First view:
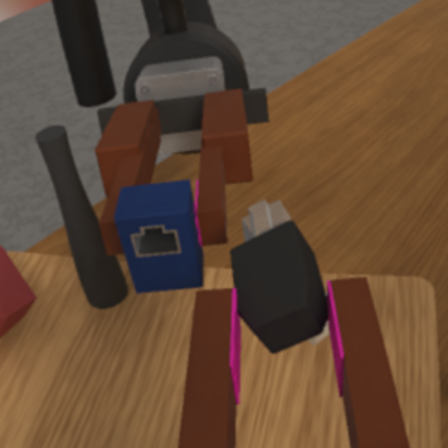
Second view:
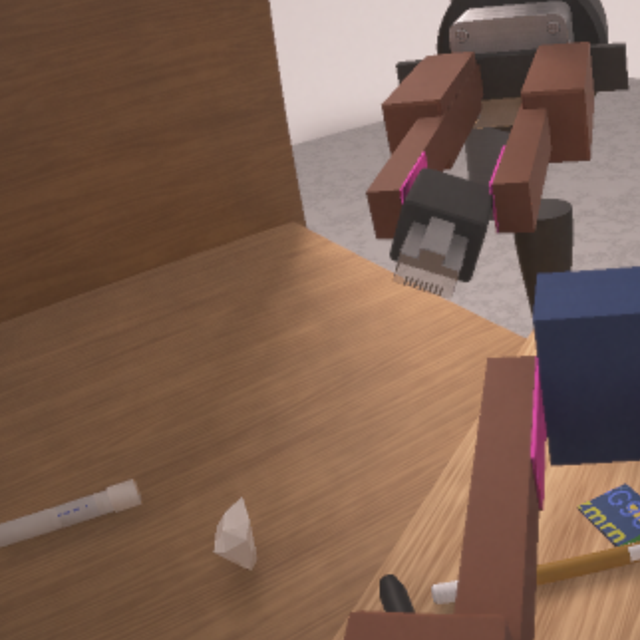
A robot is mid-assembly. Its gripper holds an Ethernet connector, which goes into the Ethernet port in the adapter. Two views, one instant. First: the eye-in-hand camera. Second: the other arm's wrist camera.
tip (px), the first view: (265, 216)
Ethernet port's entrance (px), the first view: (156, 243)
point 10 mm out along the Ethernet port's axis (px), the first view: (153, 265)
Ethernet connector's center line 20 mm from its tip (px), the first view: (275, 264)
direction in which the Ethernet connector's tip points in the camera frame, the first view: [-0.06, -0.53, 0.84]
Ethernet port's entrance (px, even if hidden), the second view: (605, 318)
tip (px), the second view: (425, 276)
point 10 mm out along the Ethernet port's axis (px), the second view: (603, 292)
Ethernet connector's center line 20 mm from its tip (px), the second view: (440, 233)
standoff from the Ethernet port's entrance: 4.6 mm
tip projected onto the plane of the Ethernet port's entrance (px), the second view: (421, 288)
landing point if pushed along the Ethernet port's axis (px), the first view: (264, 207)

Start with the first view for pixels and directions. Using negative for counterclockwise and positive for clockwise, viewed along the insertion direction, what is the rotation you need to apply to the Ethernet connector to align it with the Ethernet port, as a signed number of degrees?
+24°

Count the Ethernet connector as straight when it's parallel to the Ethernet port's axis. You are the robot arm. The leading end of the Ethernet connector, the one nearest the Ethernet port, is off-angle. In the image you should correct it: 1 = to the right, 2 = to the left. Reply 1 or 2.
1

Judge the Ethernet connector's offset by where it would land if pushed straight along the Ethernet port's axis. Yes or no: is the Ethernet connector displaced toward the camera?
Yes

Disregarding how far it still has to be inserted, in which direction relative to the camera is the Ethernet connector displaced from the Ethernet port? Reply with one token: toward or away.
toward

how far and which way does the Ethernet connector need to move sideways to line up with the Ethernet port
31.1 mm left

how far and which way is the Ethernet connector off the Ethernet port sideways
31.1 mm right

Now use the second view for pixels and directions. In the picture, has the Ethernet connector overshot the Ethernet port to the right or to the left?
It has overshot to the left.
